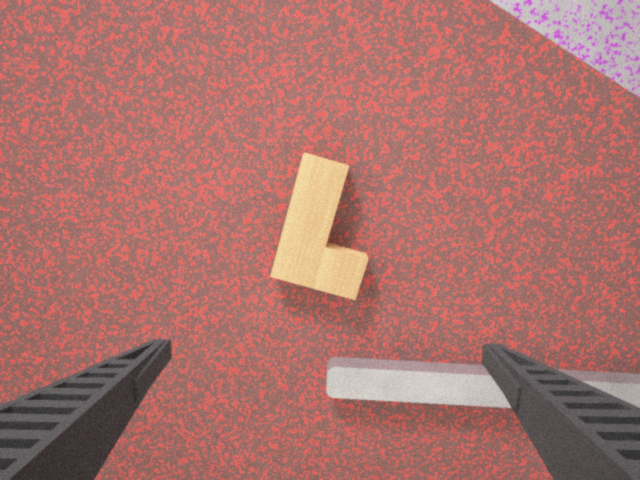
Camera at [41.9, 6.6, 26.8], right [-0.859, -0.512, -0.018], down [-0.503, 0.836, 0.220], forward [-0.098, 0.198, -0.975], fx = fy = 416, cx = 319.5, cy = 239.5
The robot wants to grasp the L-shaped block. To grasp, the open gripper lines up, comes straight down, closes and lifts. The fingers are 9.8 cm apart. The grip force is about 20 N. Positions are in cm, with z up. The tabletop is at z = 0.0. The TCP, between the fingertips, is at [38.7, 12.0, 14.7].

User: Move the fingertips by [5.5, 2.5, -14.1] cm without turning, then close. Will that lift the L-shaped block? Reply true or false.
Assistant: false

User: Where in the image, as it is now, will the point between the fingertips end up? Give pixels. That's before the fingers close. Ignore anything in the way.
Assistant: [233, 235]

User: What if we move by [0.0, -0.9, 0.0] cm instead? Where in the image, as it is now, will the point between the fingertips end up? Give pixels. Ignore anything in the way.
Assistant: [341, 326]

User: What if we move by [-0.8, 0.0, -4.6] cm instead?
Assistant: [342, 307]
